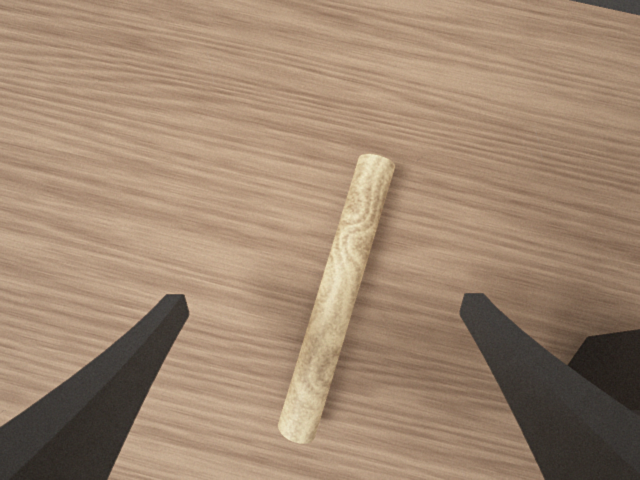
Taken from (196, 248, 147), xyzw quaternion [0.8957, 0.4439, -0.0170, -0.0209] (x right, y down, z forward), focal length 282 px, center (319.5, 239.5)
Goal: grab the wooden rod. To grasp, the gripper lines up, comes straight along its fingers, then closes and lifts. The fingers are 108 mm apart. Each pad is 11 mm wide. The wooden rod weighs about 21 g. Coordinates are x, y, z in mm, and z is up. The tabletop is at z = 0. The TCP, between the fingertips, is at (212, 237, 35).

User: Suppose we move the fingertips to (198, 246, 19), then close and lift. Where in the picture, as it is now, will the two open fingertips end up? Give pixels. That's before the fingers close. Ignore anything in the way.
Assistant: (203, 259) and (441, 258)

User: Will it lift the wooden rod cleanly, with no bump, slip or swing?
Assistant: No.
